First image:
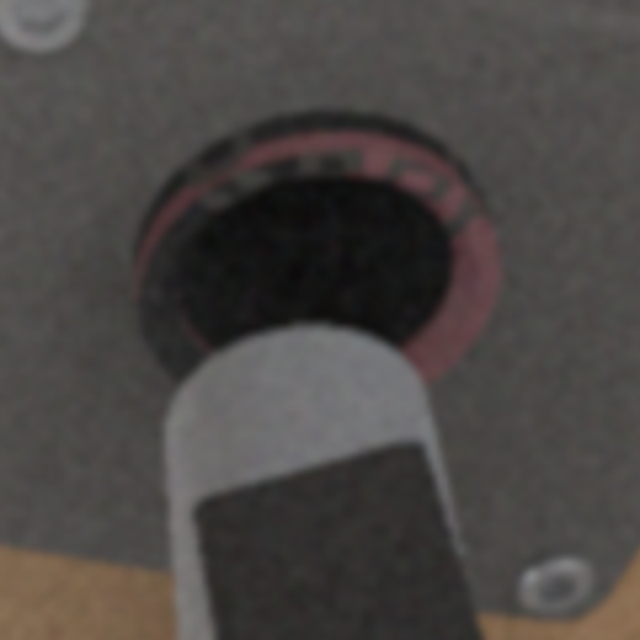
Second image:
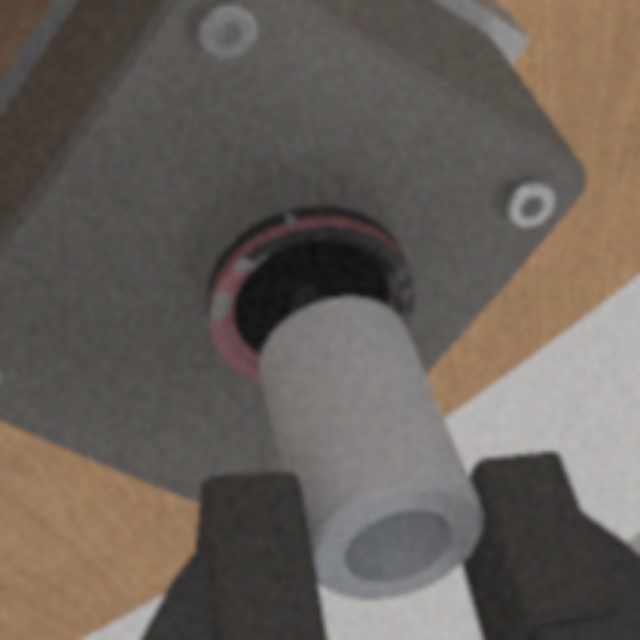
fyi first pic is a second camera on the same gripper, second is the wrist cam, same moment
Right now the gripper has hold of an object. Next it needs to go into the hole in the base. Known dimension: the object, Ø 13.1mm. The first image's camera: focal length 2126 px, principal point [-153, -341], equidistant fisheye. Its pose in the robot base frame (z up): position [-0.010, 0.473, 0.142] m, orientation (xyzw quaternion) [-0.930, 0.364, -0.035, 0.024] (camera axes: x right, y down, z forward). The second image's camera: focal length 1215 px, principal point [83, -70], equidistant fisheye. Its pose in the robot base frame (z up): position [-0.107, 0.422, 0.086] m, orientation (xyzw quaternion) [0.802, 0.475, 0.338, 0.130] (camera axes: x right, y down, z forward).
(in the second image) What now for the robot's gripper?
Tilt the object's back end 2° left, pivoting on its tip. Shift the object 1 mm left and 2 mm away from the camera. Then push it straight in.
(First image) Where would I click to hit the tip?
[297, 428]
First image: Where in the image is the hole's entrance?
[319, 293]
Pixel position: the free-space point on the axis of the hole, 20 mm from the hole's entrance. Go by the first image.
[365, 578]
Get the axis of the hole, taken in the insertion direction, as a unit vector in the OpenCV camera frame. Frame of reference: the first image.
[0.07, -0.42, 0.91]
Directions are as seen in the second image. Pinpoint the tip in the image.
[334, 357]
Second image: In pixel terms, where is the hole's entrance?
[313, 312]
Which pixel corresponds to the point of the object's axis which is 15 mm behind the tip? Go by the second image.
[376, 480]
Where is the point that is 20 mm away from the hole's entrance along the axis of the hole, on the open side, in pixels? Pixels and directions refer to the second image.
[352, 459]
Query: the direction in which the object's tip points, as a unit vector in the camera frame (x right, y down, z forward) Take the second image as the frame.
[-0.05, -0.34, 0.94]
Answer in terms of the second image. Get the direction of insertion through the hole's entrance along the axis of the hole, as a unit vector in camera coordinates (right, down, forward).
[0.00, -0.33, 0.94]
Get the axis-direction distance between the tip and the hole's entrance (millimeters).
9
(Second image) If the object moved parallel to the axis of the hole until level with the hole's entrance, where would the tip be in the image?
[316, 293]
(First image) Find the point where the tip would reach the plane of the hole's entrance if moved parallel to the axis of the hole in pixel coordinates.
[279, 302]
